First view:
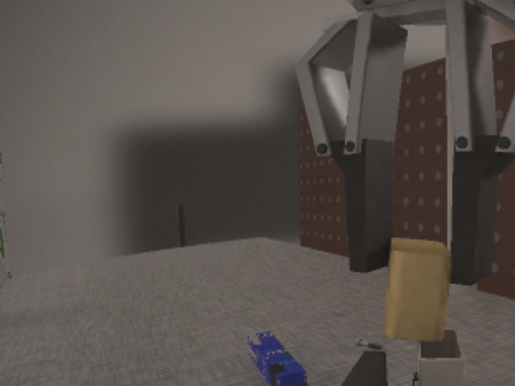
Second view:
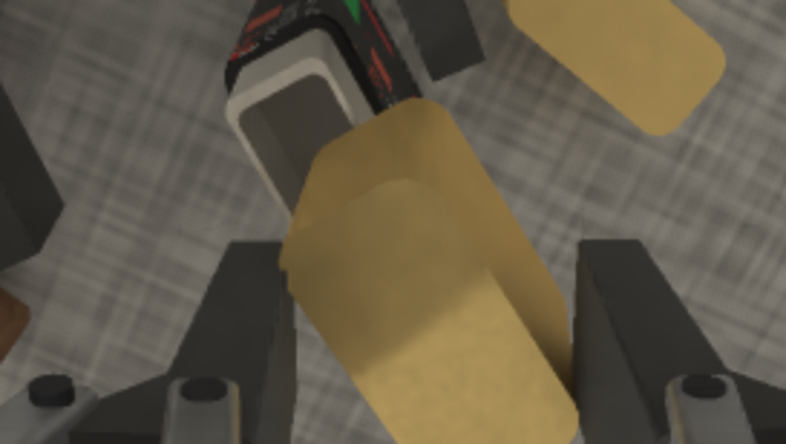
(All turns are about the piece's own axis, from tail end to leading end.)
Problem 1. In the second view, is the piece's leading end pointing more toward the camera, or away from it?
Away
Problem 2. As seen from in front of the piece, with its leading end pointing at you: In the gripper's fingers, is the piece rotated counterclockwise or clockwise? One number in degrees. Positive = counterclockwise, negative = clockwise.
-32
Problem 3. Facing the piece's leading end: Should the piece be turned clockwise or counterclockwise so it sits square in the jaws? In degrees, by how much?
Counterclockwise, 32 deg
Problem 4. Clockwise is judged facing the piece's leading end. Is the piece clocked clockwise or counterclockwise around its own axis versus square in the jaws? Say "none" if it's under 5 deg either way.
Clockwise
